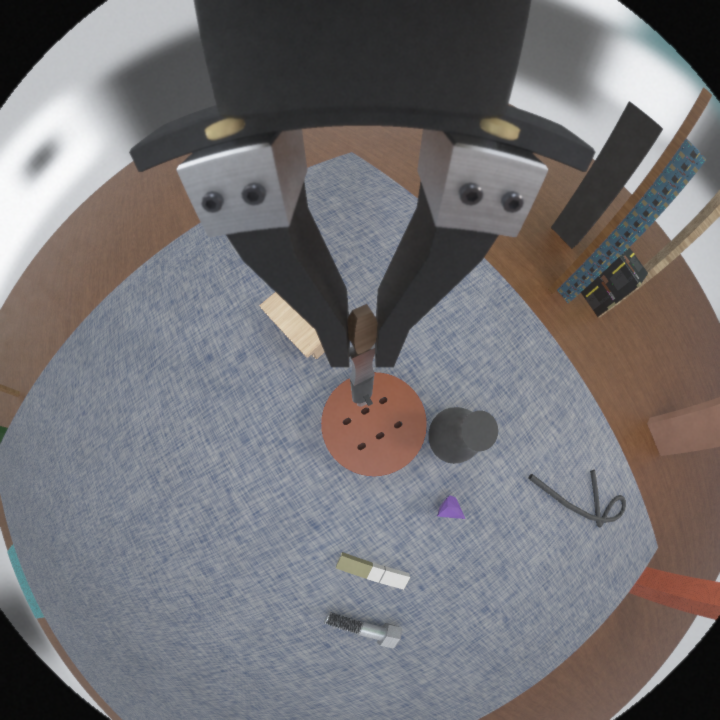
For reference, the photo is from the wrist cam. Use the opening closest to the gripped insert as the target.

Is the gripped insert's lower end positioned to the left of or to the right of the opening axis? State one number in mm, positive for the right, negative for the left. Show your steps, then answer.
Tip at (362, 402), opening at (365, 411)
Gap along the axis ≈ 53.0 mm
Pushed straight in, it lands at (362, 412)
Its miss has a component of 2.6 px to the left
Scale that way ≈ 1.15 px/mm
Offset = 2.6 / 1.15 = 2.3 mm
So: -2.3
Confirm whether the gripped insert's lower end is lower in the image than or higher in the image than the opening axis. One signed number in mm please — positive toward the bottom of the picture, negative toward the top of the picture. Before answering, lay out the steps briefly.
Tip at (362, 402), opening at (365, 411)
Gap along the axis ≈ 53.0 mm
Pushed straight in, it lands at (362, 412)
Its miss has a component of 1.4 px toward the bottom of the picture
Scale that way ≈ 1.14 px/mm
Offset = 1.4 / 1.14 = 1.2 mm
So: 1.2
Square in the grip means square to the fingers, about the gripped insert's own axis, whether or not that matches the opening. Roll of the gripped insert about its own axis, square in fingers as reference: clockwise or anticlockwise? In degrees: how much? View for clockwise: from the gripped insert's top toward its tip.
Anticlockwise, 28°
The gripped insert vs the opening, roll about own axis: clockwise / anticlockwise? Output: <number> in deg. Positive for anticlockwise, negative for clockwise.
-2
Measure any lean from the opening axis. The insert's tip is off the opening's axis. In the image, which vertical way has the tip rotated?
Down
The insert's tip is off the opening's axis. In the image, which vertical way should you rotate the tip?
Up
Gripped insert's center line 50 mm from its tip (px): (362, 375)
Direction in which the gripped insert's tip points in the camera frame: [0.00, 0.43, 0.90]
